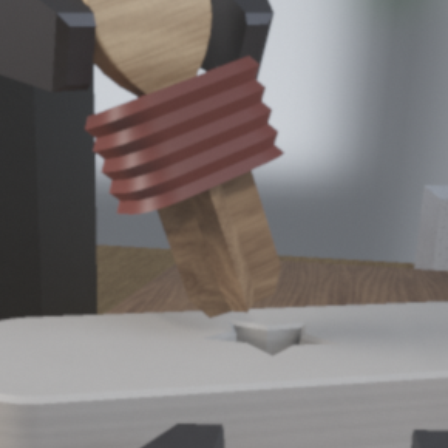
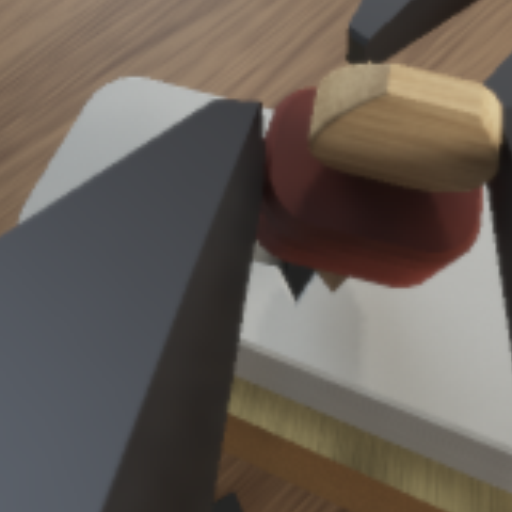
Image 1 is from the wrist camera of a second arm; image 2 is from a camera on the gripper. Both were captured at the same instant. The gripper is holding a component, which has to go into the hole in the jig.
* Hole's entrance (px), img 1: [269, 335]
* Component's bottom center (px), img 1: [239, 303]
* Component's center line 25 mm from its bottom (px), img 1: [195, 170]
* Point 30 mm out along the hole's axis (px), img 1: [279, 166]
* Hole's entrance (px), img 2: [299, 239]
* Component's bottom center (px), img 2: [318, 244]
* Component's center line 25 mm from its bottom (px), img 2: [351, 199]
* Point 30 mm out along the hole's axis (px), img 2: [267, 156]
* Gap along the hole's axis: 6 mm
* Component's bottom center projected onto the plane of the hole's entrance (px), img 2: [322, 257]
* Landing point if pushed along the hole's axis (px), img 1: [238, 333]
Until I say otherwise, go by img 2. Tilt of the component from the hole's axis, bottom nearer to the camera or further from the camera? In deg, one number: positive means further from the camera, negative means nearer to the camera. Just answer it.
14.7
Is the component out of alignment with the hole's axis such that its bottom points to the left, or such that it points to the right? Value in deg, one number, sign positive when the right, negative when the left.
-14.9
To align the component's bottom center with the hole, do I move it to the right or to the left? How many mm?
3 mm left
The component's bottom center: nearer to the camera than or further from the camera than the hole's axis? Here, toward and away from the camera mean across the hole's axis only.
Nearer
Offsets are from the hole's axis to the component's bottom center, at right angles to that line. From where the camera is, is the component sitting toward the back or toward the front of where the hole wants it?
front
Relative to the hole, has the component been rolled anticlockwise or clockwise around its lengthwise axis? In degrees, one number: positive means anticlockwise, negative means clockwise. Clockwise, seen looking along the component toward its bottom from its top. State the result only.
11.5
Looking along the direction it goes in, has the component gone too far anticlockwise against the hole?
Yes
